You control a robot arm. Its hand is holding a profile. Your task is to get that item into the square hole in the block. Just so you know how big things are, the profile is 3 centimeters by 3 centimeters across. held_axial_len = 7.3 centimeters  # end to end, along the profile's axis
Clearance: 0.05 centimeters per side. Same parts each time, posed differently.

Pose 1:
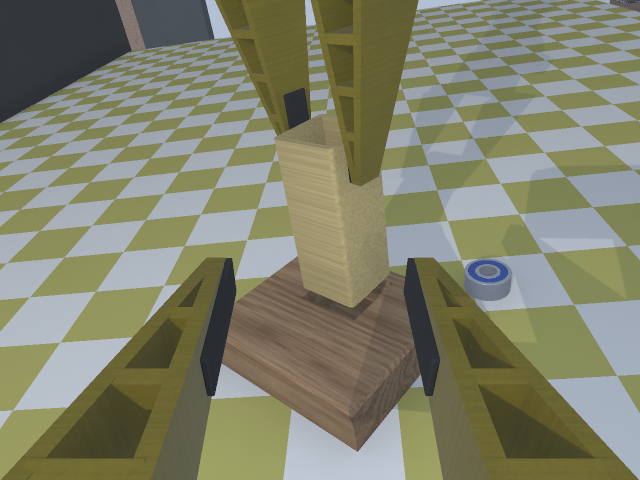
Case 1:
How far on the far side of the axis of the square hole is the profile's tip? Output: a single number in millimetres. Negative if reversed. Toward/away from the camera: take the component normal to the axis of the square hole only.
0.3
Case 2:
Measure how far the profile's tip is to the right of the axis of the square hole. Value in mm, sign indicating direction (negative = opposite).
0.2

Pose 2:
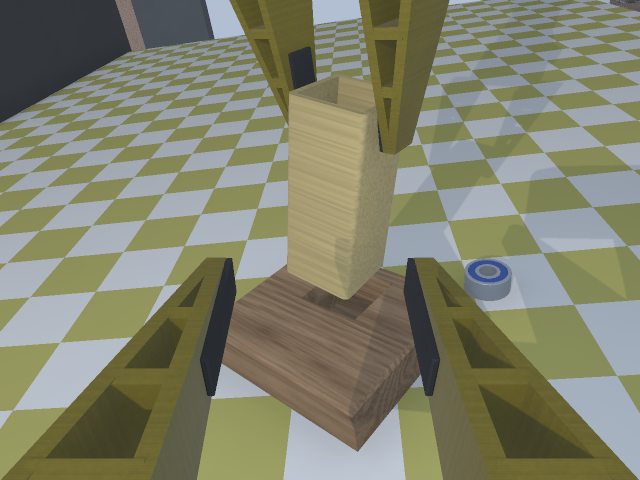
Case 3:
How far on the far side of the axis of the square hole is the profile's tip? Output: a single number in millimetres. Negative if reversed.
-17.0
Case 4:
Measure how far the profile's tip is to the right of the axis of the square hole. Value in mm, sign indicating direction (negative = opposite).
-3.8

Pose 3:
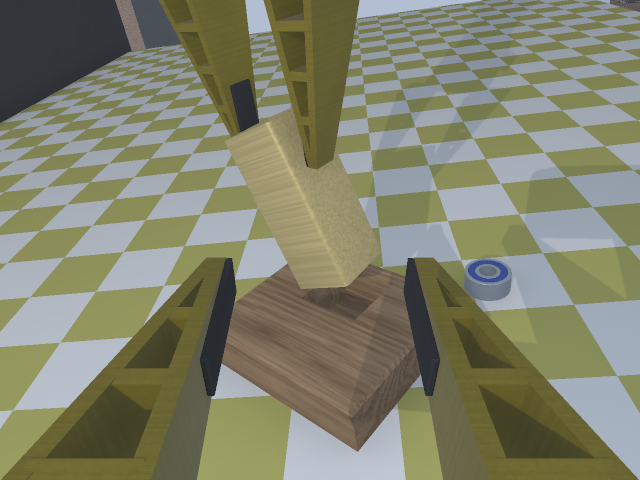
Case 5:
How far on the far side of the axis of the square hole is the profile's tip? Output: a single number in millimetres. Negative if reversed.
-2.1
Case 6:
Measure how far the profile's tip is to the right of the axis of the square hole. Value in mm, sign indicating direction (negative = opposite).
-1.8
